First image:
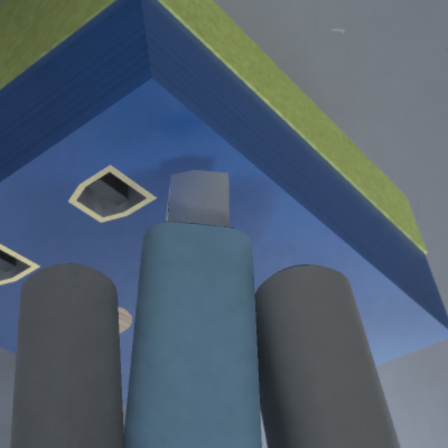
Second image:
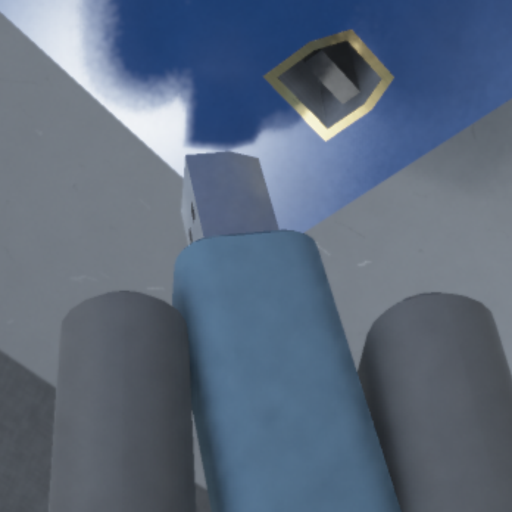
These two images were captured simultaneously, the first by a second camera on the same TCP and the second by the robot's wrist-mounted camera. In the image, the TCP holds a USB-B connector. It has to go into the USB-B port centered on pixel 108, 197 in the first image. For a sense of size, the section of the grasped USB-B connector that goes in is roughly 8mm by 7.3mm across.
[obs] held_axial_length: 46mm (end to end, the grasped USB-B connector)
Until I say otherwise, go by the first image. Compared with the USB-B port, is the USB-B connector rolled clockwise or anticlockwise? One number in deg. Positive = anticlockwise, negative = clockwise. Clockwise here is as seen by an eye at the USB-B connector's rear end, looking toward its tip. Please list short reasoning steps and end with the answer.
Across its tip, its midline runs from (169, 189) to (224, 195)
Matched to the USB-B port, that would run from (174, 204) to (219, 179)
So it's rolled about 44° clockwise
Answer: -44

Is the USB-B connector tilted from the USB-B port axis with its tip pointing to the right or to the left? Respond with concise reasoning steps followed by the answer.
Tip at (196, 192)
30 mm back along its center line: (191, 377)
If it were straight, that would be at (231, 402)
The difference has a component of 38.2 px to the left
At about 9.37 px/mm, that's 38.2 / 9.37 = 4.1 mm
Its rear end leans asin(4.1 / 30) = 8° that way, so its tip points to the right
Answer: Right

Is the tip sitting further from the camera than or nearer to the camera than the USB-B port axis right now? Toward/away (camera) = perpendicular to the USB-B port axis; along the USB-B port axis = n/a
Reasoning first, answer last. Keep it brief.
The first image: tip at (196, 192), USB-B port at (108, 197)
The second image: tip at (219, 179), USB-B port at (333, 81)
Let g be the gap along the axis, d the offset away from the first image's camera, and s the offset to the right in the first image
s ≈ 12.1 mm
In the first image it looks 0.3 mm out along the axis: 0.77 g + 0.63 d - 0.04 s = 0.3
In the second image it looks 6.8 mm out along the axis: 0.53 g - 0.84 d - 0.12 s = 6.8
Solving: g = 6.0 mm, d = -6.1 mm
Answer: Nearer

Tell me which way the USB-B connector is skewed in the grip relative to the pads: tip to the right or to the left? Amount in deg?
7° right

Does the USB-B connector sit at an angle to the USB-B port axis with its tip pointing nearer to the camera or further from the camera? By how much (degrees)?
10° further
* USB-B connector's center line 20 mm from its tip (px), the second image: (260, 343)
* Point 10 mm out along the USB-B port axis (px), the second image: (345, 139)
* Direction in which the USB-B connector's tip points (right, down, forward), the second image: [-0.14, -0.74, 0.66]
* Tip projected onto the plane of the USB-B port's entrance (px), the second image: (217, 144)
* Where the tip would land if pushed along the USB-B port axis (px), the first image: (191, 158)
